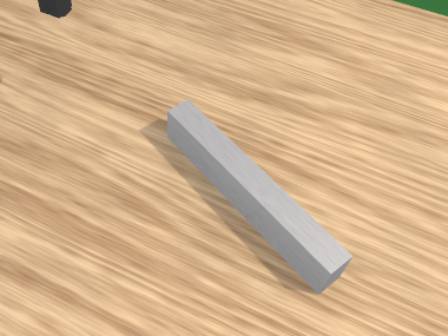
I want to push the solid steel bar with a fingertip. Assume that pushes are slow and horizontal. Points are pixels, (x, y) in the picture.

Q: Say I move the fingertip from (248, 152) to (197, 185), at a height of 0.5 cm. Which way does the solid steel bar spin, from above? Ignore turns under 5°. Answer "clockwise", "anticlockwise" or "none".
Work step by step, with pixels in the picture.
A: In the picture, it goes mostly left.
The center of mass is at (248, 189). Projected to the push's height, it's at (246, 196).
The push's line passes above the center of mass.
Pushing left, above the center of mass, turns it counterclockwise.
Answer: anticlockwise
